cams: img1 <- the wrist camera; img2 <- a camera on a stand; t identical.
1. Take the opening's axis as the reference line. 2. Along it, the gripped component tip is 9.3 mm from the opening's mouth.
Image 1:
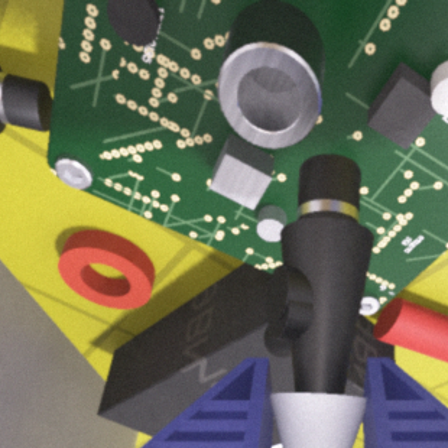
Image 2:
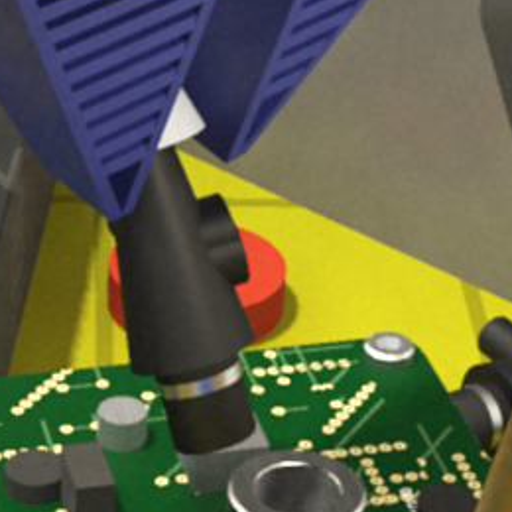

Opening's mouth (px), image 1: (269, 102)
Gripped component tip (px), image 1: (330, 170)
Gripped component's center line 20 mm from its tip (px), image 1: (323, 301)
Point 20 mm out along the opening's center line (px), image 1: (255, 194)
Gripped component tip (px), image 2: (216, 439)
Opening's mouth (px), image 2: (297, 488)
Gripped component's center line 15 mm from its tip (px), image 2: (182, 312)
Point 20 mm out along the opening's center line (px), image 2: (309, 341)
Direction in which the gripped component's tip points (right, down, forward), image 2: [0.24, 0.96, 0.16]
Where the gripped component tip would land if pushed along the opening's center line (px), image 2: (211, 507)
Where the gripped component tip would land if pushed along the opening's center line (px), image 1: (333, 129)
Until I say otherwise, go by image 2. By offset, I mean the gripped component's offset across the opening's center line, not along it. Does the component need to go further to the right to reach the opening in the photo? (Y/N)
Y
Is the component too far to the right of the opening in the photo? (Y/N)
N
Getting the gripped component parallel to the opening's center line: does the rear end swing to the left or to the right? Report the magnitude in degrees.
18° right
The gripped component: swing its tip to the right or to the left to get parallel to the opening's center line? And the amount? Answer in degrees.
18° left
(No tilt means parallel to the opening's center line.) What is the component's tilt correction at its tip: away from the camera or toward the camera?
The tip needs 17° away from the camera.
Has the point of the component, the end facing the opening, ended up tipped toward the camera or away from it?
Toward the camera
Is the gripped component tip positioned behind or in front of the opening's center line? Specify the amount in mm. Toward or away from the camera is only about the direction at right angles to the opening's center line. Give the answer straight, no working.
4.7 mm in front
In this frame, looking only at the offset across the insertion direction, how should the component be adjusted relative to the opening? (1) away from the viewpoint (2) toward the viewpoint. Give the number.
1
